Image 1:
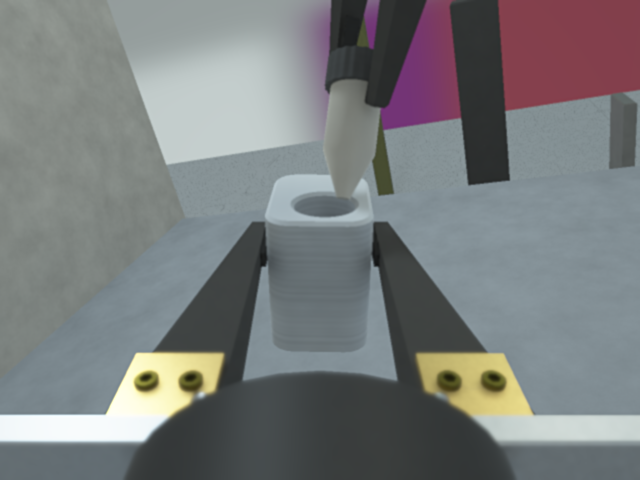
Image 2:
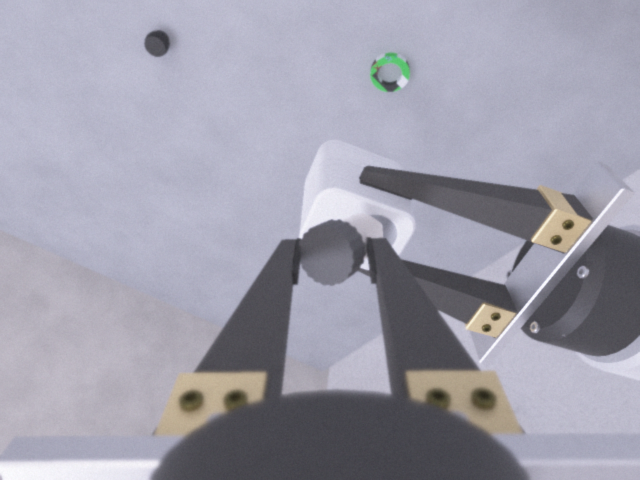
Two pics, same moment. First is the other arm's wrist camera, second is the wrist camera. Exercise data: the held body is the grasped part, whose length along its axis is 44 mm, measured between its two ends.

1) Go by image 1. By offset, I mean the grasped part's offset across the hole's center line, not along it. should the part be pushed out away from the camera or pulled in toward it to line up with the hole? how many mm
pulled in toward the camera, 1.2 mm
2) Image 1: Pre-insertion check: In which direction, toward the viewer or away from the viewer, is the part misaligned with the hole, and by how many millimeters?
Away from the viewer, 1.2 mm
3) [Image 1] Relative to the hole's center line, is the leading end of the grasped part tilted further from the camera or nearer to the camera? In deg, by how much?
33° nearer
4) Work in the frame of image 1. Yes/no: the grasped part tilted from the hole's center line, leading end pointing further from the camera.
No
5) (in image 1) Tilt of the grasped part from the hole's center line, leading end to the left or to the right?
Left
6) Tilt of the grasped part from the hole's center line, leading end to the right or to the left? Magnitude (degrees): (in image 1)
6° left
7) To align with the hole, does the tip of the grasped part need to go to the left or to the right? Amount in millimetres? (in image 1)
5.6 mm left
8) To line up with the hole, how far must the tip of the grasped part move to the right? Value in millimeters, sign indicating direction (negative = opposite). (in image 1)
-5.6
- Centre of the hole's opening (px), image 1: (324, 203)
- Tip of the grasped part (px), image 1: (343, 198)
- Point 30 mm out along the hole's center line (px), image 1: (325, 103)
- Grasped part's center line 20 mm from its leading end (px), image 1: (350, 135)
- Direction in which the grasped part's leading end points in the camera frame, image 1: [-0.13, 0.99, -0.11]
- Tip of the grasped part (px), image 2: (377, 226)
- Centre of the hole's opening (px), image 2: (374, 236)
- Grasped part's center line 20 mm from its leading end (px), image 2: (356, 238)
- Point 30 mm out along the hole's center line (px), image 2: (379, 285)
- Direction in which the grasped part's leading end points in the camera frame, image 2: [0.48, -0.23, 0.85]
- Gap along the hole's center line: 1.3 mm
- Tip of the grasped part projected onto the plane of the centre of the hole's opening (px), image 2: (377, 224)
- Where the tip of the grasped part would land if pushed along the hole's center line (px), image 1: (342, 202)
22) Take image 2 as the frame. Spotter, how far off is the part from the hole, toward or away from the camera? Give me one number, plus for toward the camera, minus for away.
+5.4 mm
